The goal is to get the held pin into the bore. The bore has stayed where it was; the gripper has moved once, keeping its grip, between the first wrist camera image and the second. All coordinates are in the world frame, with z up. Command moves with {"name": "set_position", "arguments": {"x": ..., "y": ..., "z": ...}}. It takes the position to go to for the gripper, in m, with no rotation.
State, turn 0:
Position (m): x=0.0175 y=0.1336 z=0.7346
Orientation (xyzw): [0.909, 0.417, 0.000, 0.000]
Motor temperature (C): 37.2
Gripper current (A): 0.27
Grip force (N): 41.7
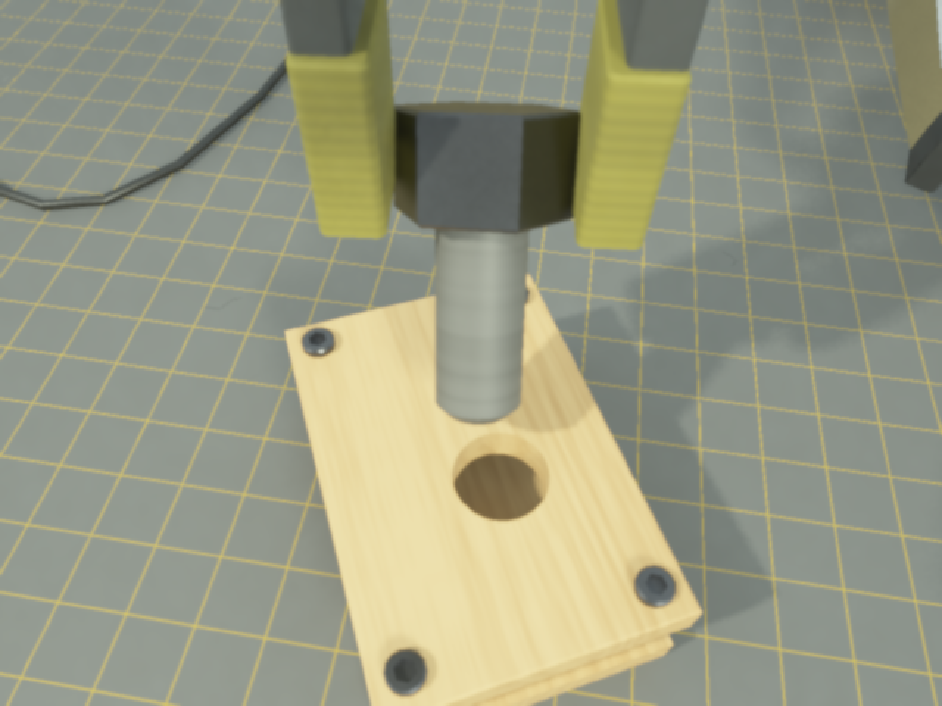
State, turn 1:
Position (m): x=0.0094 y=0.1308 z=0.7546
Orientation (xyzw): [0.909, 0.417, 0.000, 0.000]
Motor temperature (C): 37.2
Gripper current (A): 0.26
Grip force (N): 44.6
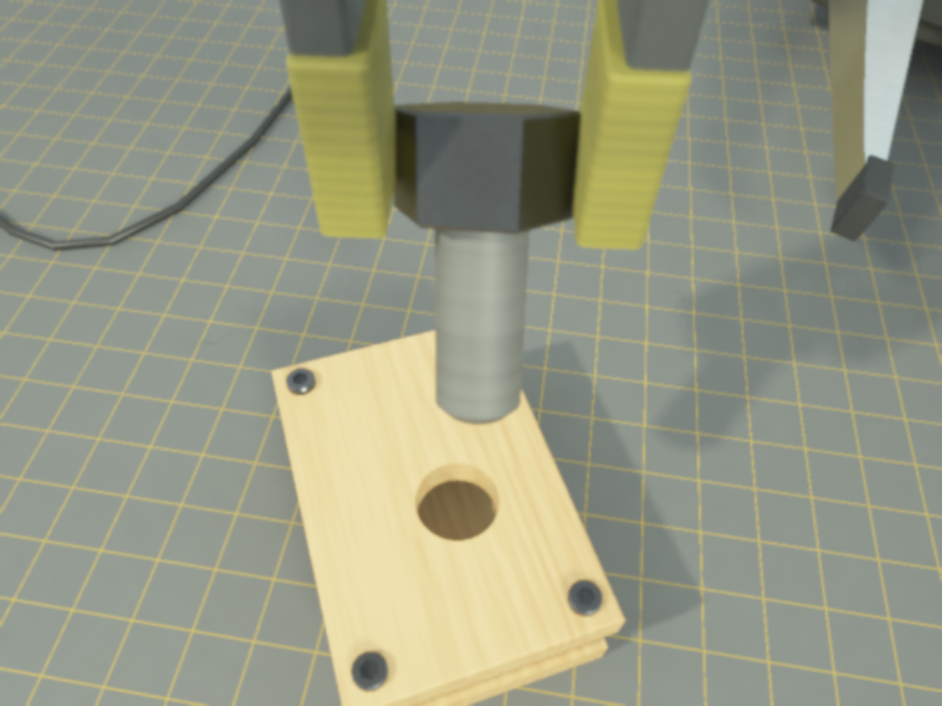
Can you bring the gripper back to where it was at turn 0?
{"name": "set_position", "arguments": {"x": 0.0175, "y": 0.1336, "z": 0.7346}}

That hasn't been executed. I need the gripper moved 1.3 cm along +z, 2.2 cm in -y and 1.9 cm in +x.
{"name": "set_position", "arguments": {"x": 0.0284, "y": 0.1088, "z": 0.7676}}
